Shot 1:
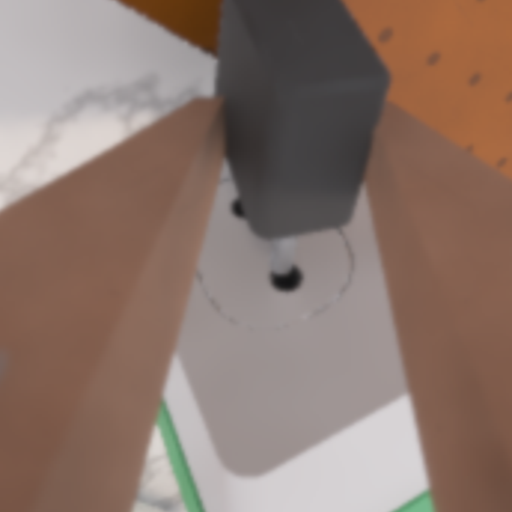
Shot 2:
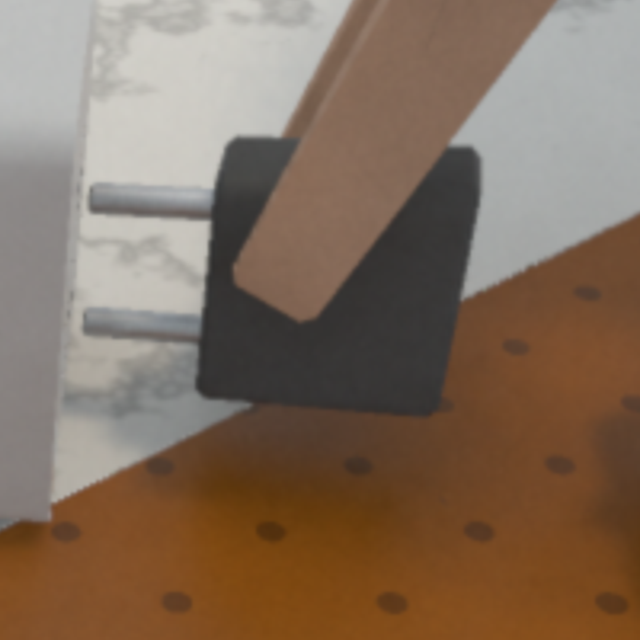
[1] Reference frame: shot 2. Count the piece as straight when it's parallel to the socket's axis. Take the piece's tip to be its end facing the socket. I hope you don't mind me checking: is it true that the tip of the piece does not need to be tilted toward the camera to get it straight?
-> No
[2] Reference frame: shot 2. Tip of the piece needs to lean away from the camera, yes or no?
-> No
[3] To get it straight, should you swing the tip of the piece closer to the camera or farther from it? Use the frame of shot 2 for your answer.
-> closer
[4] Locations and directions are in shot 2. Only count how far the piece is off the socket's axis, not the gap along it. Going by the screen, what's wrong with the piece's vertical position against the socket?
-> It's low
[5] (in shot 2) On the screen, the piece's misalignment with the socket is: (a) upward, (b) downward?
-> (b) downward
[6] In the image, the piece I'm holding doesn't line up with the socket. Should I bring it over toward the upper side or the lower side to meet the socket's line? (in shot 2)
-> upper
